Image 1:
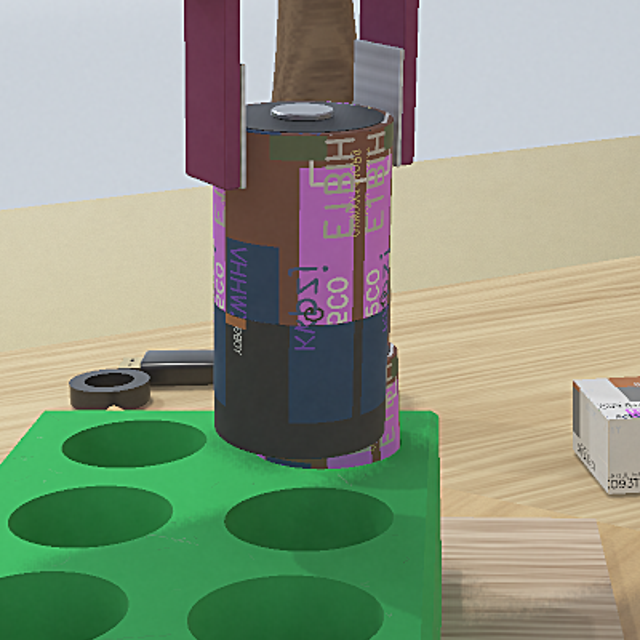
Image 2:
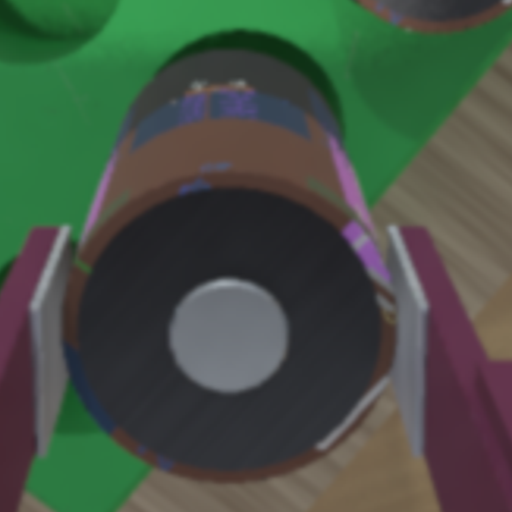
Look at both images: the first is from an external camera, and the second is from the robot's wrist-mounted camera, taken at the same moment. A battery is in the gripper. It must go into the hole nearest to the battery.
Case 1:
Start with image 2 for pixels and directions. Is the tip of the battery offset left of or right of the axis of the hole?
Left
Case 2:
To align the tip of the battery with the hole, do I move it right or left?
Right
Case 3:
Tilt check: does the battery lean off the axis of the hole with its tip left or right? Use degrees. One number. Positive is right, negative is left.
0
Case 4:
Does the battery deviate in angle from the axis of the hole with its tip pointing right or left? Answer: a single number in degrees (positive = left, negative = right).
0
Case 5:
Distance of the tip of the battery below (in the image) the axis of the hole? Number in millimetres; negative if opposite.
0.8
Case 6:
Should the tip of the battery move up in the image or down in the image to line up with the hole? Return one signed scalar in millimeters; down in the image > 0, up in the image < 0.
-0.8
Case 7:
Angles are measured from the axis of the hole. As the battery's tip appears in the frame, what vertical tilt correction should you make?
Tip tilted down
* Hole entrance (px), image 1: (308, 517)
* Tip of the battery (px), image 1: (299, 426)
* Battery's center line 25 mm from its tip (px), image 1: (300, 303)
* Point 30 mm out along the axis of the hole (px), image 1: (302, 371)
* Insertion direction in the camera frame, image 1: [0.05, 0.98, 0.21]
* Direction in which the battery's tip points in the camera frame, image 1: [0.01, 0.96, 0.28]
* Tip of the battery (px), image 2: (229, 160)
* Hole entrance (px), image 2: (240, 132)
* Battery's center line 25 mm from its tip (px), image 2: (229, 215)
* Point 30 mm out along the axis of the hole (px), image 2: (242, 170)
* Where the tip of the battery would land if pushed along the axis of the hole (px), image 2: (229, 137)
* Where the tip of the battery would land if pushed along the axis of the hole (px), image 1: (303, 520)
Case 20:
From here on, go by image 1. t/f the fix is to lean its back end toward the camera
false
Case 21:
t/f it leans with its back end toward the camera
true
